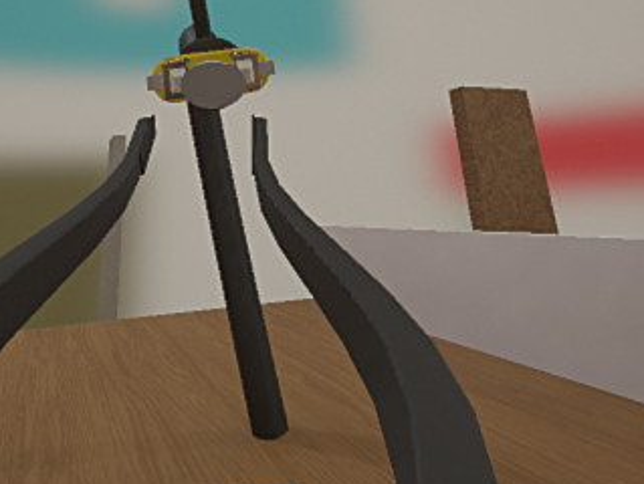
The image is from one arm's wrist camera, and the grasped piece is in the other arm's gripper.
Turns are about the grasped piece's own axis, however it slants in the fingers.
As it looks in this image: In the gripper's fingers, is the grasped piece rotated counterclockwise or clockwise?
clockwise
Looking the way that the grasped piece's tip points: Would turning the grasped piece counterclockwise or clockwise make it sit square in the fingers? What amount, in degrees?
clockwise, 6°
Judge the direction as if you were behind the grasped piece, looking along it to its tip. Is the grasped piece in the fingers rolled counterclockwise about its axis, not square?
yes
